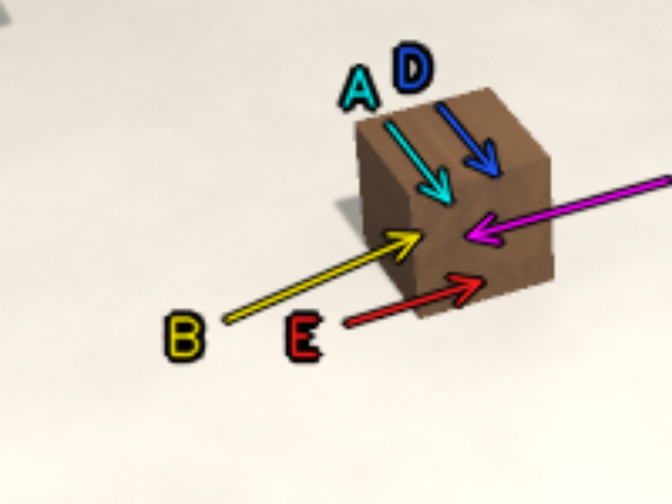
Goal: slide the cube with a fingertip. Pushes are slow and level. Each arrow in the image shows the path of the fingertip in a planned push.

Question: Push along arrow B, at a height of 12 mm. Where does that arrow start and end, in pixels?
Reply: From (227, 319) to (417, 236)

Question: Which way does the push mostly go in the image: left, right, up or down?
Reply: right

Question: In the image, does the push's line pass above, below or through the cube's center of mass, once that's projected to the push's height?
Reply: Through it

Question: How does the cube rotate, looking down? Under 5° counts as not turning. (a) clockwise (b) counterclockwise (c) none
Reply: c
